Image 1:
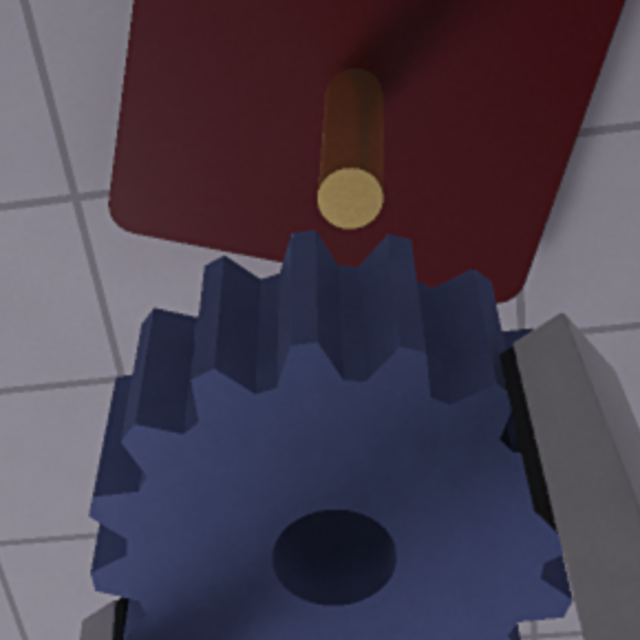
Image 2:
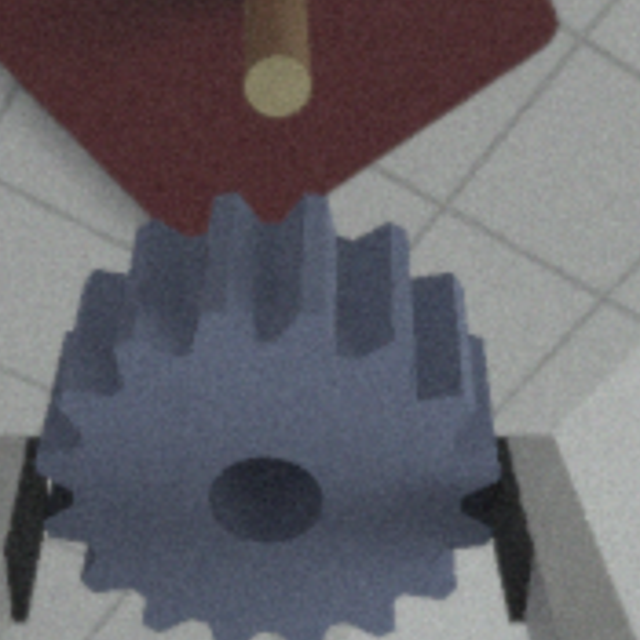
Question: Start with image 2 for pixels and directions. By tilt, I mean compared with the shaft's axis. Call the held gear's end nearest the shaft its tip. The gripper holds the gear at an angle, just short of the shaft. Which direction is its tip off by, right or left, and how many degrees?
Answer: Right, 2.6 degrees

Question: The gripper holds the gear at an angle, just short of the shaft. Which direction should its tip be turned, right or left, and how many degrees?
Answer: Left, 2.6 degrees

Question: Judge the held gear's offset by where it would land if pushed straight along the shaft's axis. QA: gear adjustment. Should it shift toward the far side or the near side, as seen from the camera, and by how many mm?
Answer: Near side, 3.1 mm

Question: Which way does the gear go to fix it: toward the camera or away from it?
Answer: Toward the camera, 3.1 mm.

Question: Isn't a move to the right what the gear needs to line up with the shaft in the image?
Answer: Yes

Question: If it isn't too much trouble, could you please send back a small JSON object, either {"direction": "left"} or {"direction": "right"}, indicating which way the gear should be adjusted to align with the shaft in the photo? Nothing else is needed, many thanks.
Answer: {"direction": "right"}
